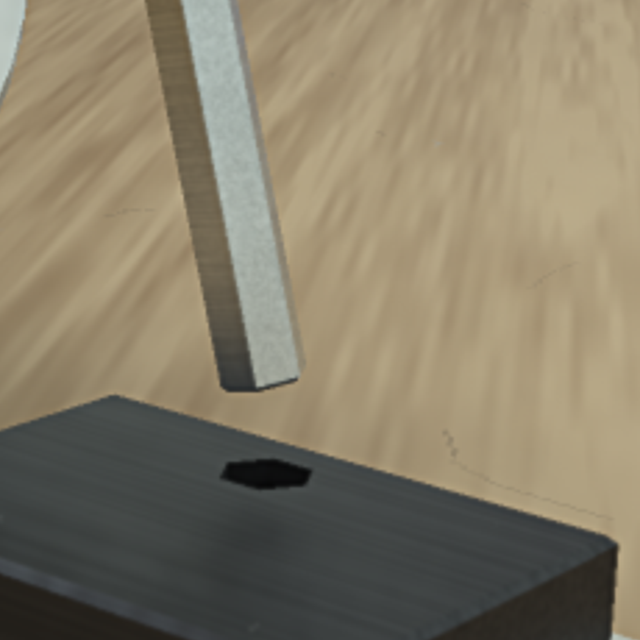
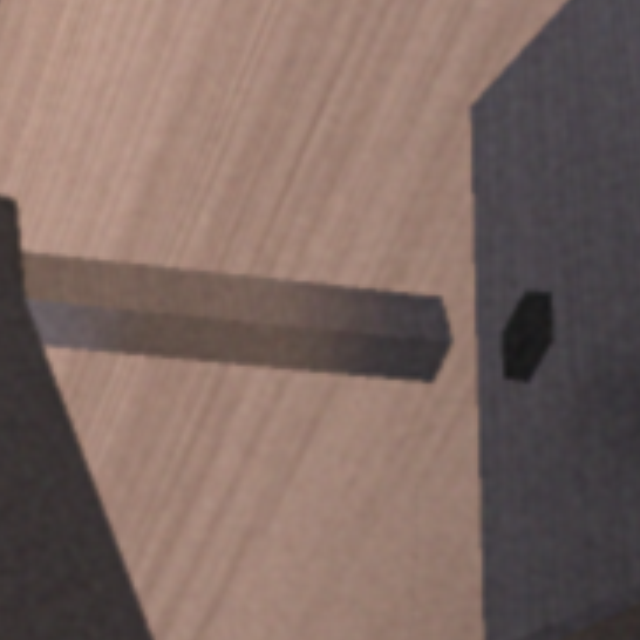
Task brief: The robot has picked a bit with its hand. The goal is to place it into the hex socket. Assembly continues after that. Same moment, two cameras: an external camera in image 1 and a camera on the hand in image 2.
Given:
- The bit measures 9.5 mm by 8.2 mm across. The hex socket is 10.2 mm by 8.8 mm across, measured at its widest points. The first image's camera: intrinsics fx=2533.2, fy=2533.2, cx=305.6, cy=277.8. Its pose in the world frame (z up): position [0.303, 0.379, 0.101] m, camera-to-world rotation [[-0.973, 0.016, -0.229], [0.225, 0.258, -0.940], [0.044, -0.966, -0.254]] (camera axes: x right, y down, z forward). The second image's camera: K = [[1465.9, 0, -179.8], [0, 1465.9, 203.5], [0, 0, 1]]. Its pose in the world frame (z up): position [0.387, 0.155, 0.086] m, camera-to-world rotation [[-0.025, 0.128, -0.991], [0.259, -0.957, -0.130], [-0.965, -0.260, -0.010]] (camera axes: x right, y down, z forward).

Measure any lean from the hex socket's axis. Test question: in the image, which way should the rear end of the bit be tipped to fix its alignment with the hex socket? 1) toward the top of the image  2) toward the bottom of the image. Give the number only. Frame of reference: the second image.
1
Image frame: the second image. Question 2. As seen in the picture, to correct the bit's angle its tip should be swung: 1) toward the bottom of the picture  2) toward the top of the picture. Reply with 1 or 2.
1
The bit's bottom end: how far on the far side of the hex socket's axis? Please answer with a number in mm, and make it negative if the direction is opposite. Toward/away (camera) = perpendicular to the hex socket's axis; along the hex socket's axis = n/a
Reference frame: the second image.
0
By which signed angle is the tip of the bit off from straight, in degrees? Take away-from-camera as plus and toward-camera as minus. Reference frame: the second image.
+11°
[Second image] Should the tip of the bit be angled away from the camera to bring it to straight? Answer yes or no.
no
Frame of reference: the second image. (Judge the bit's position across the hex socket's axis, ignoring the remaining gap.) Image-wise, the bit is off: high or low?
Low
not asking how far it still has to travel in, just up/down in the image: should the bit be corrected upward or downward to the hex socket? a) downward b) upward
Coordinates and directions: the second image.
b
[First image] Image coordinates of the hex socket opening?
(266, 474)
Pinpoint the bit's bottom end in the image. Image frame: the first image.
(264, 381)
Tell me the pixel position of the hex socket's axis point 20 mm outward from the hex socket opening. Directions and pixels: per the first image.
(274, 283)
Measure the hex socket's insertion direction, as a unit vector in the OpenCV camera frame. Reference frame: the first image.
[-0.04, 0.97, 0.25]
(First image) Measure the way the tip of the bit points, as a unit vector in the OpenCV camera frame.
[0.18, 0.97, 0.18]
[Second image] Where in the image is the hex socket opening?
(526, 335)
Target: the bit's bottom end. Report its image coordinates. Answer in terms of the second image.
(427, 338)
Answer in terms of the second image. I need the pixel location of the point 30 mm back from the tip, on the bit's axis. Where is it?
(133, 308)
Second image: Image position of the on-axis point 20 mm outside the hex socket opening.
(324, 281)
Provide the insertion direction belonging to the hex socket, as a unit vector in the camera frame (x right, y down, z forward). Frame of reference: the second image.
[0.97, 0.26, 0.01]
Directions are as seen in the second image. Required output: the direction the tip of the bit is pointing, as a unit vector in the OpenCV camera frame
[0.98, 0.11, 0.19]
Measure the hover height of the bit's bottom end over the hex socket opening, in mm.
9 mm
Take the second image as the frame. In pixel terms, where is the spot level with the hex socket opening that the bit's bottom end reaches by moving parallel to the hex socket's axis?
(517, 362)
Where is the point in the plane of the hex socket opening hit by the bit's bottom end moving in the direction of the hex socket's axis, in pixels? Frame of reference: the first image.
(261, 465)
